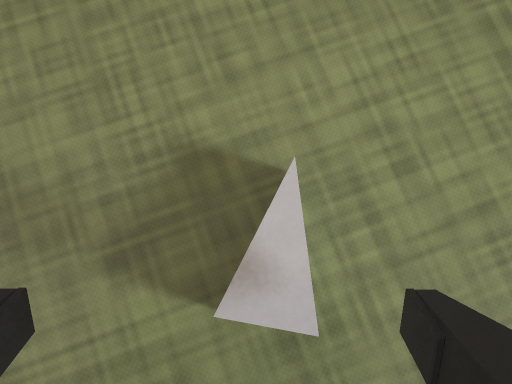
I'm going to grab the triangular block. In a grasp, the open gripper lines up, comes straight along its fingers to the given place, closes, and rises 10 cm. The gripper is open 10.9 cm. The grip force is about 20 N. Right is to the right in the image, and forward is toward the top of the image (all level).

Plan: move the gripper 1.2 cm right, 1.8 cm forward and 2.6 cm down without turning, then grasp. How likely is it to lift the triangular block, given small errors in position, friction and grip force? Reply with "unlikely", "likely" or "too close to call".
too close to call
